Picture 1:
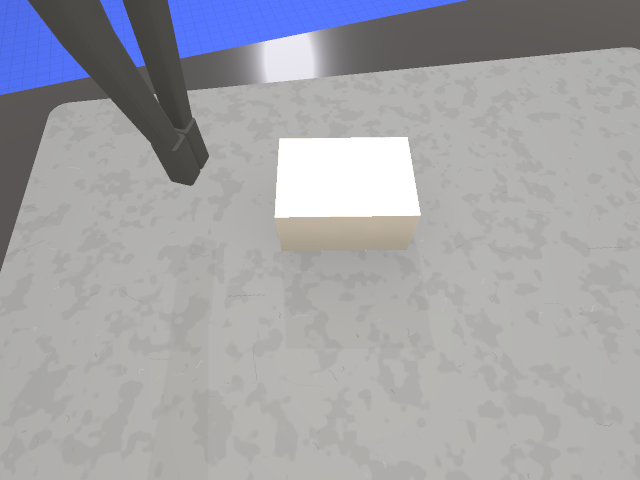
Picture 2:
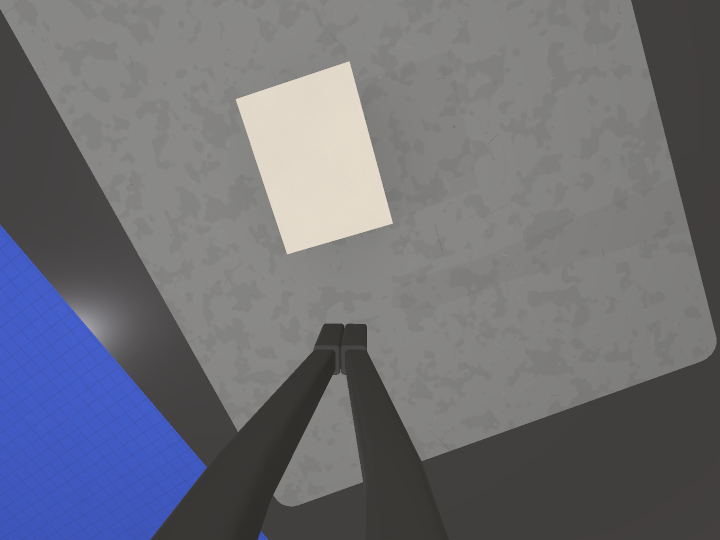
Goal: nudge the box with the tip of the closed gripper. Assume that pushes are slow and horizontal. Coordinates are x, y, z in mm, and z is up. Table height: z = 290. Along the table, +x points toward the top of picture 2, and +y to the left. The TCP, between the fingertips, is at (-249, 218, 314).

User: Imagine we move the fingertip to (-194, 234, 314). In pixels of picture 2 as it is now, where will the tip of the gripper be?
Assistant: (308, 219)

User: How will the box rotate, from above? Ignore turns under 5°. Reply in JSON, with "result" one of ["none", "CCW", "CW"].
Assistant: {"result": "CW"}

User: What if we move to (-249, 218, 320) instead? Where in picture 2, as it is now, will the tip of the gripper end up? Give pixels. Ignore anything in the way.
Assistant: (344, 340)
